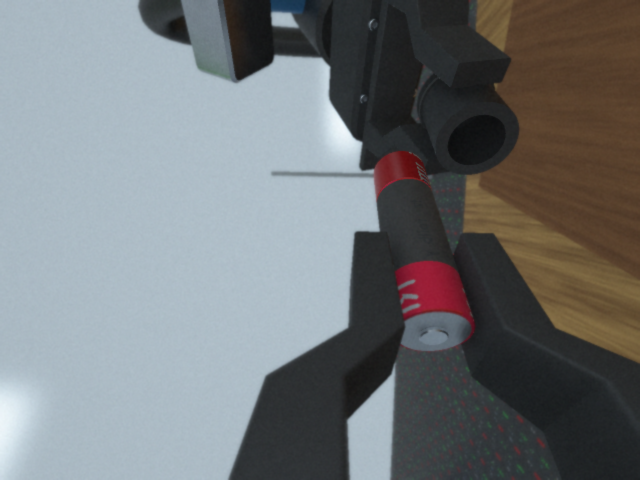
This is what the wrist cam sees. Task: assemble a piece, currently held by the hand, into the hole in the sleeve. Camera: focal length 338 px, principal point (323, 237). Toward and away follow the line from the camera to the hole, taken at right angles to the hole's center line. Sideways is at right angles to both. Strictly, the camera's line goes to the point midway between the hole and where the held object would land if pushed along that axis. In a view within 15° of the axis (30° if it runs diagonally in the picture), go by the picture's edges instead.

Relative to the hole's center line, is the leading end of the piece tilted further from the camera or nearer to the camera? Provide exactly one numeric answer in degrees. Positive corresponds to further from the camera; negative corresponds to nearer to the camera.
-1
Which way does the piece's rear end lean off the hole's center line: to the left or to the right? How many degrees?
Right, 1 degree
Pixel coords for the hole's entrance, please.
(476, 141)
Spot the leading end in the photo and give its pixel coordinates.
(398, 173)
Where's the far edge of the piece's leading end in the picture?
(406, 191)
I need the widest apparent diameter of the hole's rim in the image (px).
62 px
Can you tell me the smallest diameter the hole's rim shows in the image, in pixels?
46 px
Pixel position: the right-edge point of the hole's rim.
(505, 129)
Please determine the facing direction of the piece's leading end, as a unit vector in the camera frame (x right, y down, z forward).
[0.04, -0.69, 0.72]
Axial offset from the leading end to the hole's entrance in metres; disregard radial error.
0.003 m
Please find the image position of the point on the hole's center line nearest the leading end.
(478, 145)
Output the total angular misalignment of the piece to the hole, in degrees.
1 degree
